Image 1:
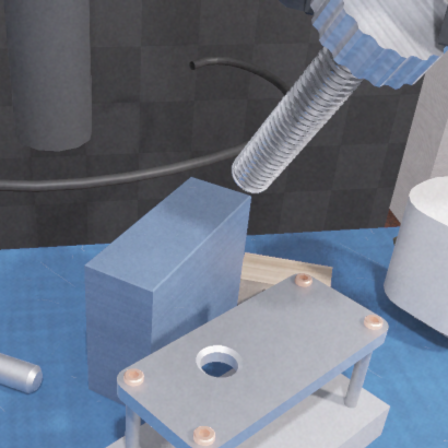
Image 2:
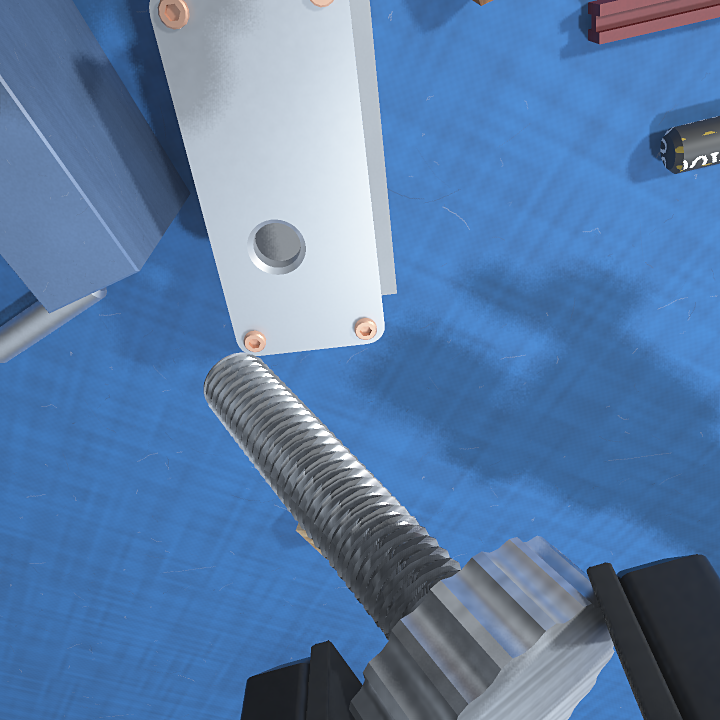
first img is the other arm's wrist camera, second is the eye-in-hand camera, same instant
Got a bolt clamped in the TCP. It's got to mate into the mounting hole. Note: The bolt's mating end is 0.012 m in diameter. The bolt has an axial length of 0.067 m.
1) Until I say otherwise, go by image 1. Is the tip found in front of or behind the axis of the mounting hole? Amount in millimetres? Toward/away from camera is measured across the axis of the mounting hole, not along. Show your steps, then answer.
Image 1: tip at (249, 175), mounting hole at (219, 361)
Image 2: tip at (234, 381), mounting hole at (276, 247)
Let g be the gap along the axis, d the offset away from image 1's camera, and s the offset to the right in image 1
s ≈ 2.3 mm
In image 1 it looks 52.2 mm out along the axis: 0.74 g + 0.67 d = 52.2
In image 2 it looks -1.7 mm across the axis (right is positive): -0.89 d + 0.45 s = -1.7
Solving: g = 67.8 mm, d = 3.1 mm
Answer: 3.1 mm behind
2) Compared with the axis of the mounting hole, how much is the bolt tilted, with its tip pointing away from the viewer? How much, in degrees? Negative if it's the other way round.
26
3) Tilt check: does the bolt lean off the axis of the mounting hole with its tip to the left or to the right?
Left
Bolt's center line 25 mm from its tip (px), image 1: (294, 122)
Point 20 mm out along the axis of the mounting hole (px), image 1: (225, 314)
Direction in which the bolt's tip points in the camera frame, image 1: [-0.34, 0.35, 0.87]
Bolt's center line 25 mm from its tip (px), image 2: (307, 465)
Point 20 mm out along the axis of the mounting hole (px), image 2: (268, 280)
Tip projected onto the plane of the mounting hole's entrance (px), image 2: (272, 234)
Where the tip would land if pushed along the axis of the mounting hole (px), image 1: (227, 356)
